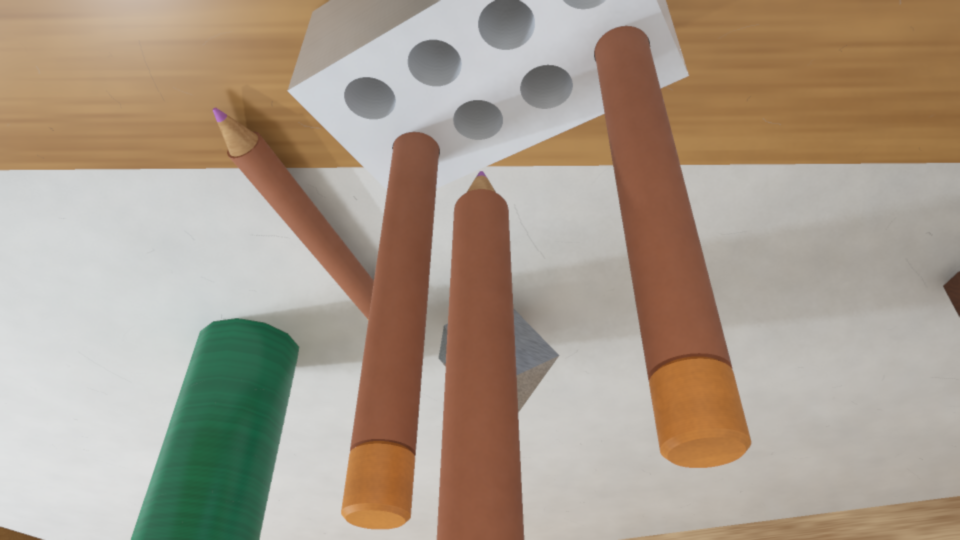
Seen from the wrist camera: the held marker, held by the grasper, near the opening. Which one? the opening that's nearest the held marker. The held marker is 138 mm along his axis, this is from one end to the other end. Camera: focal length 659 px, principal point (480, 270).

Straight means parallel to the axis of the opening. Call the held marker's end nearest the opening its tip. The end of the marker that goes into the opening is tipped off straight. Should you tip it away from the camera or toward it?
toward
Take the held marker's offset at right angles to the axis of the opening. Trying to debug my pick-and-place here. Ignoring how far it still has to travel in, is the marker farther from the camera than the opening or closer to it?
Farther
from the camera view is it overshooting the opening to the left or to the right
to the right
